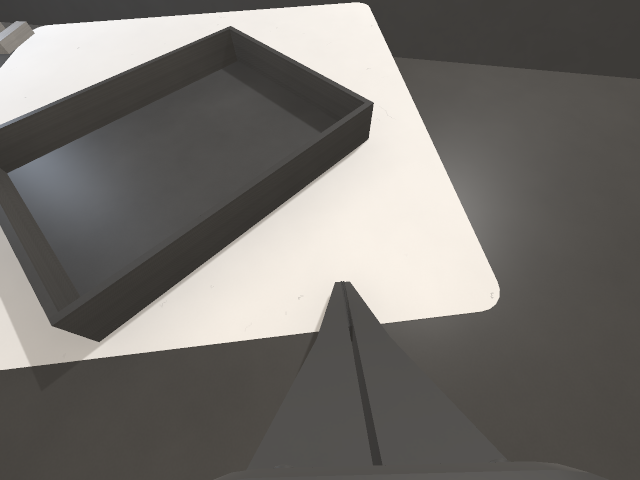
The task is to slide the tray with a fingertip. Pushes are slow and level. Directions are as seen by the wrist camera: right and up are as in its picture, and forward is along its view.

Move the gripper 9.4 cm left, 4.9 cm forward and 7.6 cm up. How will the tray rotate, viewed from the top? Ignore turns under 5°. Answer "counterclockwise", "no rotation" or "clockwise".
no rotation

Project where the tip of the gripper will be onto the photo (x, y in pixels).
[197, 162]
